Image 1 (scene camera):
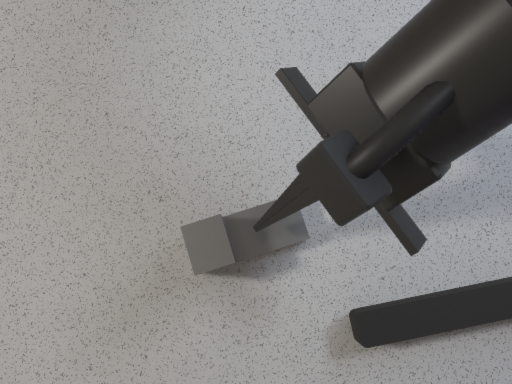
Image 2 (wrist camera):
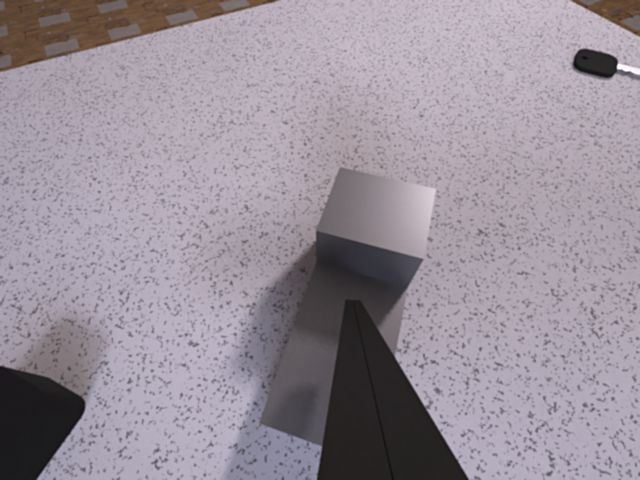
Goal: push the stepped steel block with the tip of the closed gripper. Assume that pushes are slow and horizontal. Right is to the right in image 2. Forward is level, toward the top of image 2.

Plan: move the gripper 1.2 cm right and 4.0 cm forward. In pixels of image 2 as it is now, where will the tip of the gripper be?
[379, 209]

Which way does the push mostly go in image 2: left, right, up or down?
up

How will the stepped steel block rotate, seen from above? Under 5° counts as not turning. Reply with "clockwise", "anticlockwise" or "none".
none

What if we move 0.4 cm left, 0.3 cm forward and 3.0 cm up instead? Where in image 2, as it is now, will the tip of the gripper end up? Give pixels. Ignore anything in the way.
[345, 258]

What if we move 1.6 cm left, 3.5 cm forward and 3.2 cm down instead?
[305, 261]
